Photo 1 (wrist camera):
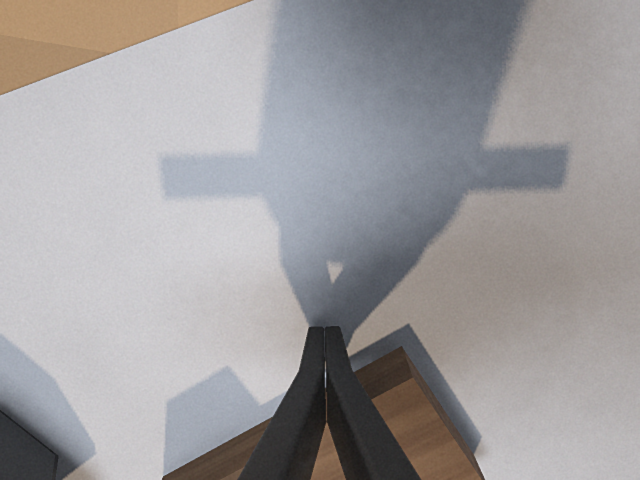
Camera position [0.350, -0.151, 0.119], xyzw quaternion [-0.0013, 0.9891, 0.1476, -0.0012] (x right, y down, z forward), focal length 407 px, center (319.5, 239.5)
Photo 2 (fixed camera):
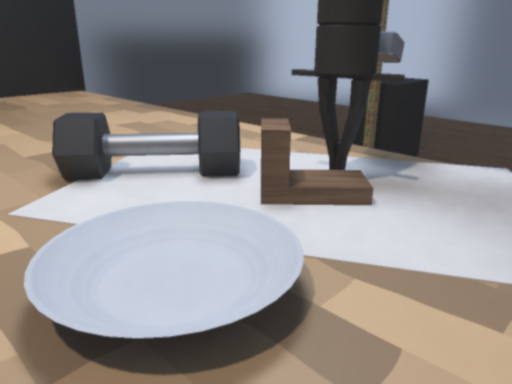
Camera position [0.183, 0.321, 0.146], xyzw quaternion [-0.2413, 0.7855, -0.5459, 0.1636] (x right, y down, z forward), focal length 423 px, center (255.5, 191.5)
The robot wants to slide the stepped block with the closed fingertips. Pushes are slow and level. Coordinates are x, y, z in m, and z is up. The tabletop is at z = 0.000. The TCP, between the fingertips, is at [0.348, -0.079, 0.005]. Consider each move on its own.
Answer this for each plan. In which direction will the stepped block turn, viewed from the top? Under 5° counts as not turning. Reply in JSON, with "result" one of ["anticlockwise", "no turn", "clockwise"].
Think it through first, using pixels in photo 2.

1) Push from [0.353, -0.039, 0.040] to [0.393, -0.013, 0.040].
Center of mass: [296, 171]
Path: [317, 151] to [267, 151]
Looking along the push, its line passes 0.011 m right of the center of mass.
Pushing on the right turns it counterclockwise.
Answer: {"result": "anticlockwise"}

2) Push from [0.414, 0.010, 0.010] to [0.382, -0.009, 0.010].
Center of mass: [296, 171]
Path: [236, 182] to [274, 183]
Looking along the push, its line passes 0.001 m left of the center of mass.
That leaves almost no lever to turn it.
Answer: {"result": "no turn"}

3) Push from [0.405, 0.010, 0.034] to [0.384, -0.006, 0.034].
Center of mass: [296, 171]
Path: [243, 160] to [271, 160]
Looking along the push, its line passes 0.002 m left of the center of mass.
That leaves almost no lever to turn it.
Answer: {"result": "no turn"}

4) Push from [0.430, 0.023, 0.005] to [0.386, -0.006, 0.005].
Center of mass: [296, 171]
Path: [214, 188] to [269, 188]
Looking along the push, its line passes 0.001 m left of the center of mass.
That leaves almost no lever to turn it.
Answer: {"result": "no turn"}

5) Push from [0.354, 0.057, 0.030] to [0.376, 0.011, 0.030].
Center of mass: [296, 171]
Path: [261, 189] to [269, 170]
Looking along the push, its line passes 0.023 m left of the center of mass.
Pushing on the left turns it clockwise.
Answer: {"result": "clockwise"}

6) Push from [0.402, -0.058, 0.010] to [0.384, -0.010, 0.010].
Center of mass: [296, 171]
Path: [282, 168] to [273, 183]
Looking along the push, its line passes 0.022 m right of the center of mass.
Pushing on the right turns it counterclockwise.
Answer: {"result": "anticlockwise"}
